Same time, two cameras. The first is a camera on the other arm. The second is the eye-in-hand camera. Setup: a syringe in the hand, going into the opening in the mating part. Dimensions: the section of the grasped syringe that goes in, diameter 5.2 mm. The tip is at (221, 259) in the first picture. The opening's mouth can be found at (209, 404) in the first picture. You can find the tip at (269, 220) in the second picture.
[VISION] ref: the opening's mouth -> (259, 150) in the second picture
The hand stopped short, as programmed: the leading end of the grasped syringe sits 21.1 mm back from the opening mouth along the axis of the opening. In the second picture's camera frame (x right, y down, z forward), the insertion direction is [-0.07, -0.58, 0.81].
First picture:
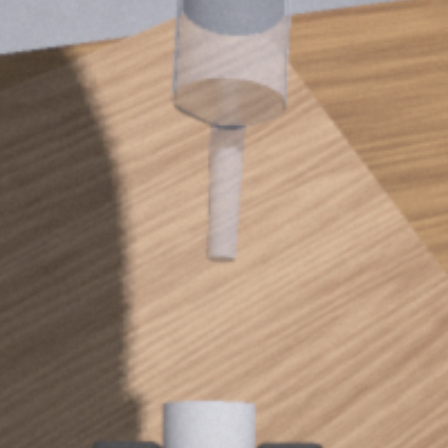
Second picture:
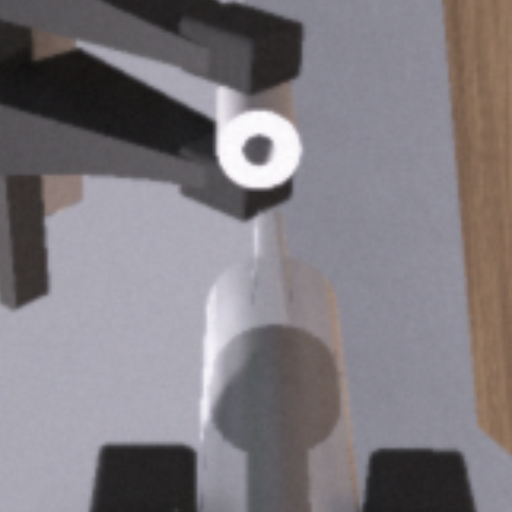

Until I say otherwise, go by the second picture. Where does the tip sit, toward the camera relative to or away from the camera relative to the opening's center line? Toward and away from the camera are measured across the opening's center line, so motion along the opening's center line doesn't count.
away
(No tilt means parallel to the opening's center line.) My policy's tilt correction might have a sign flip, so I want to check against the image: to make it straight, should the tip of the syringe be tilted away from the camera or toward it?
The tip should be tilted away from the camera.
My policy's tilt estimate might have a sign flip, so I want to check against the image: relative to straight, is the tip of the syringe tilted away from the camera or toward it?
The tip is tilted toward the camera.
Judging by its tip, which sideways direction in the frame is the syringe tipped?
Right
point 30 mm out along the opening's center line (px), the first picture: (211, 197)
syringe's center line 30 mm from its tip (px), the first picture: (231, 60)
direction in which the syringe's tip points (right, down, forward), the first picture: [-0.05, 1.00, -0.08]
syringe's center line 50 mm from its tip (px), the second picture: (276, 443)
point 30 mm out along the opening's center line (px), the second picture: (266, 239)
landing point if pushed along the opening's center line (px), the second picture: (264, 160)
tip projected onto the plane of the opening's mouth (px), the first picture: (220, 404)
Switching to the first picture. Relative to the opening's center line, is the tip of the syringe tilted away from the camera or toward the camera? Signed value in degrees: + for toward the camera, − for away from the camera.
-1
